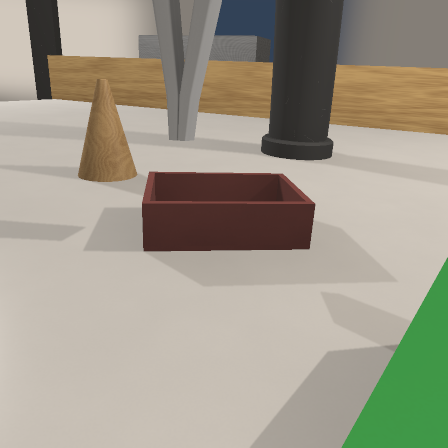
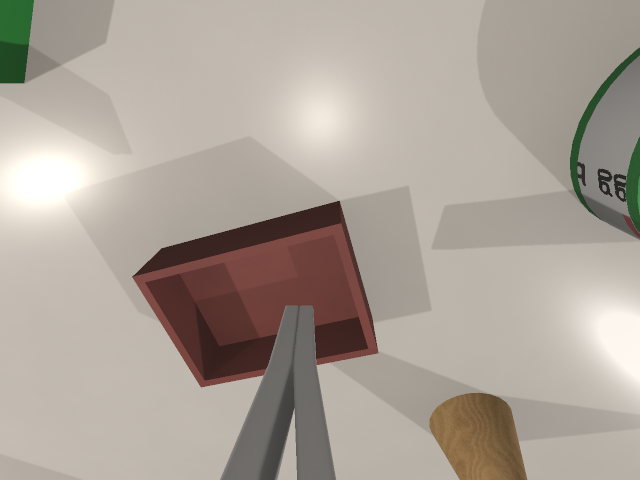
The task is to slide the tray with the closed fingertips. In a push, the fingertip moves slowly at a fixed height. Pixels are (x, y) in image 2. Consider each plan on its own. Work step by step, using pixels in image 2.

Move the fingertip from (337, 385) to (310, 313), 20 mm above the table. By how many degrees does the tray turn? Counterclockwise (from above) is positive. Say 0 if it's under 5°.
Center of mass: (267, 294)
Looking along the push, its line passes 20 mm right of the center of mass.
Pushing on the right turns it counterclockwise.
Answer: 24

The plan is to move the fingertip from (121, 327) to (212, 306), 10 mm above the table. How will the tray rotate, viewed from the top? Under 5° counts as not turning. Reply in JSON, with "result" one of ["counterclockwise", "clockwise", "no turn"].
Center of mass: (267, 294)
Looking along the push, its line passes 1 mm left of the center of mass.
That leaves almost no lever to turn it.
Answer: {"result": "no turn"}

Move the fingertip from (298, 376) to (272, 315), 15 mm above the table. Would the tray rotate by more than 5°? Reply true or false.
Center of mass: (267, 294)
The line of the push goes through the center of mass.
That leaves almost no lever to turn it.
Answer: false

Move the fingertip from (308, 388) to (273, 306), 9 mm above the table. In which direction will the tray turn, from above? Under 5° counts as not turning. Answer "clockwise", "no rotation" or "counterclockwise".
Center of mass: (267, 294)
The line of the push goes through the center of mass.
That leaves almost no lever to turn it.
Answer: no rotation

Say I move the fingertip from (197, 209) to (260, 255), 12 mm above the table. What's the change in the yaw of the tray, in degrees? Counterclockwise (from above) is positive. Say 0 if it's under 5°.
Center of mass: (267, 294)
Looking along the push, its line passes 17 mm left of the center of mass.
Pushing on the left turns it clockwise.
Answer: -16

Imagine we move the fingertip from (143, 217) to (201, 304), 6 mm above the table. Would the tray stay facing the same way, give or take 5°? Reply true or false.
Center of mass: (267, 294)
Looking along the push, its line passes 38 mm right of the center of mass.
Pushing on the right turns it counterclockwise.
Answer: false
